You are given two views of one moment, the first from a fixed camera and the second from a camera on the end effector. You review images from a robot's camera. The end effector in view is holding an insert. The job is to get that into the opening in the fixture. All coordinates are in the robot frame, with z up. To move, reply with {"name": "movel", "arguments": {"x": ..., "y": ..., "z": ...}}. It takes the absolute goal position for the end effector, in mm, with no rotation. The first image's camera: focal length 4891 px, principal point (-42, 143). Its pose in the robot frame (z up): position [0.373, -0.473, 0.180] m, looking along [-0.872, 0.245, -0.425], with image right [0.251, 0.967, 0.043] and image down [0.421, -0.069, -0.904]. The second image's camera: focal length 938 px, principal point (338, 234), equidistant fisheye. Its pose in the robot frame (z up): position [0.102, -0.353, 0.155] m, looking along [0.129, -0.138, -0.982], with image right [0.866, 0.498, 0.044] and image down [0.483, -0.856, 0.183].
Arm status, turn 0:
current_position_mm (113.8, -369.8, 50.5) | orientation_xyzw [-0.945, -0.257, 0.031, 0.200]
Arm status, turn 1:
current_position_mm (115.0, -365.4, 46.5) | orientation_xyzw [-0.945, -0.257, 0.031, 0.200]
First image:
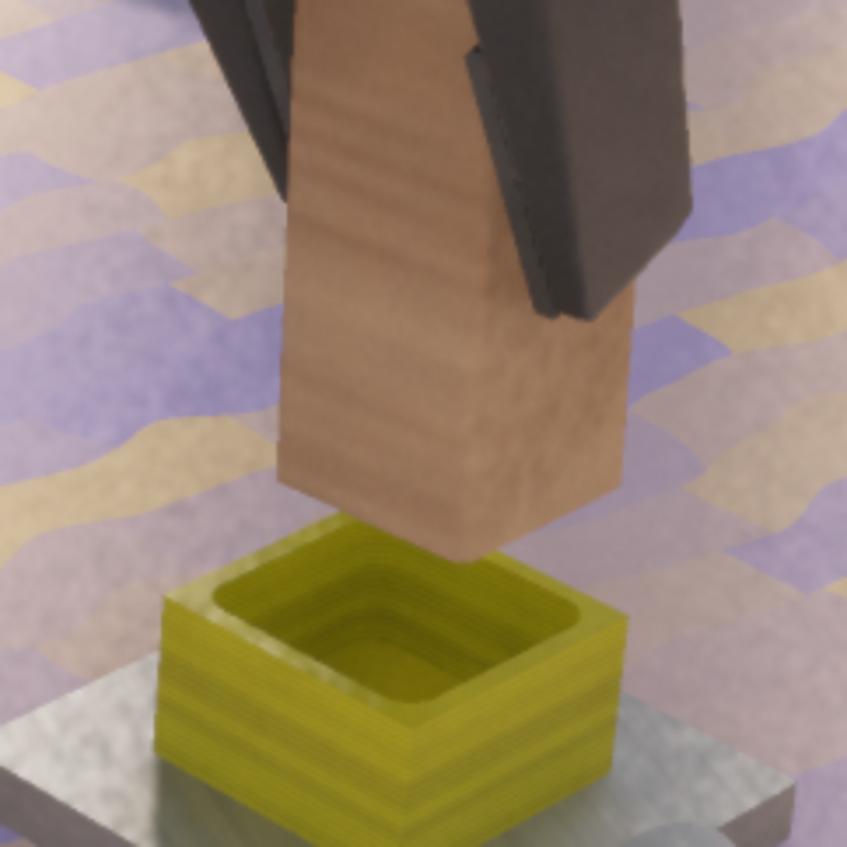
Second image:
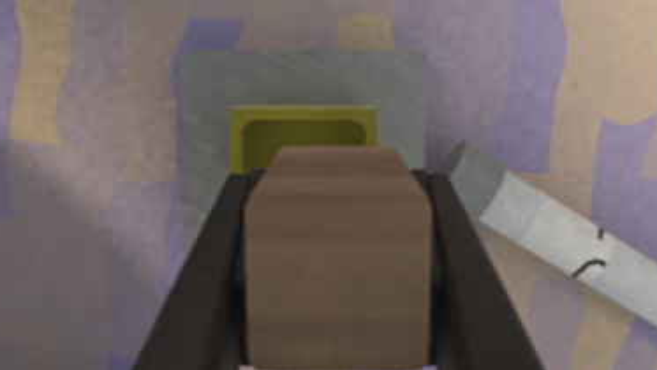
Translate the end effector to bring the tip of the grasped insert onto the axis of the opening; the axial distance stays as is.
{"name": "movel", "arguments": {"x": 110.1, "y": -366.2, "z": 46.5}}
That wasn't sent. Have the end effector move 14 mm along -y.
{"name": "movel", "arguments": {"x": 115.0, "y": -379.4, "z": 46.5}}
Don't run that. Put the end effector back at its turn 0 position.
{"name": "movel", "arguments": {"x": 113.8, "y": -369.8, "z": 50.5}}
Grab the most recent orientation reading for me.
[-0.945, -0.257, 0.031, 0.200]
